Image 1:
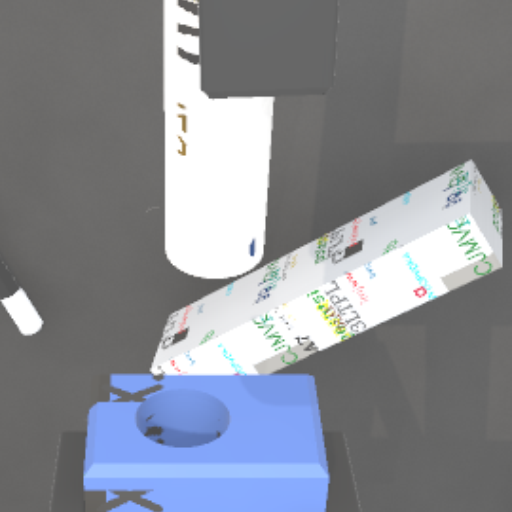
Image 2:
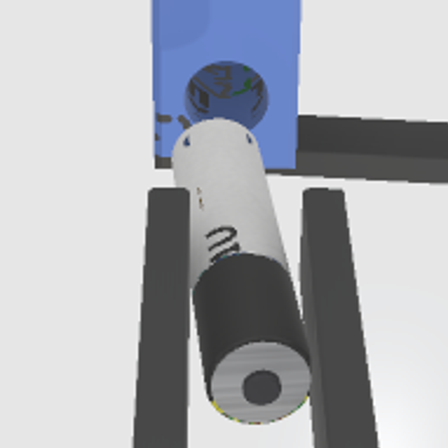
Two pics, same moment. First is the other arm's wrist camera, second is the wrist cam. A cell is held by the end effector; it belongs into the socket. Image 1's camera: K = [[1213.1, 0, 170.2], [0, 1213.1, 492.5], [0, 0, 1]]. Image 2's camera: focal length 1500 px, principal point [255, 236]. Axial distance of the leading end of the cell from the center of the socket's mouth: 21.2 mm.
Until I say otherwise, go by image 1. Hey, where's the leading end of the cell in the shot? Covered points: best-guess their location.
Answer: [214, 251]
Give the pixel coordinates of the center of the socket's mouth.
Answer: [182, 417]
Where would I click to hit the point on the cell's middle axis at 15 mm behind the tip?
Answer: [218, 124]
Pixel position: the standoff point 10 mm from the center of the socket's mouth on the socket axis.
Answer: [183, 346]
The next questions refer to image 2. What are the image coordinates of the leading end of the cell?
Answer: [215, 156]
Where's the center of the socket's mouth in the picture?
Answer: [226, 99]
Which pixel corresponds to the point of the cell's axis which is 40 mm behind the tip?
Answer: [255, 358]
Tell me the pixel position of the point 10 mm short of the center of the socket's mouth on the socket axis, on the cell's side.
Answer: [227, 135]
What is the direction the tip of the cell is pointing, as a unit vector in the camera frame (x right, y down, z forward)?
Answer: [-0.12, -0.53, 0.84]
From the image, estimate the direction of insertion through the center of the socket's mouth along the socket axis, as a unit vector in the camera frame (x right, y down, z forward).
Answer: [-0.03, -0.53, 0.85]
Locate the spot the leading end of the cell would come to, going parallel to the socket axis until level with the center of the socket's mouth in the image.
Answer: [214, 77]
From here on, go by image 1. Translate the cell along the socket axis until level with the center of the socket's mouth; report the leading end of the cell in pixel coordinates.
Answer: [210, 409]
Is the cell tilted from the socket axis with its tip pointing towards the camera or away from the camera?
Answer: Away
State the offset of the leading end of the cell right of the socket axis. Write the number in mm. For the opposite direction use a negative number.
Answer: 3.2
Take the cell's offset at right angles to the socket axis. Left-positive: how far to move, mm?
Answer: 3.2 mm
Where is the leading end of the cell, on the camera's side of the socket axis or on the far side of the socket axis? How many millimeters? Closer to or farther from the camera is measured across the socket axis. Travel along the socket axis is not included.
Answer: Far side, 1.6 mm
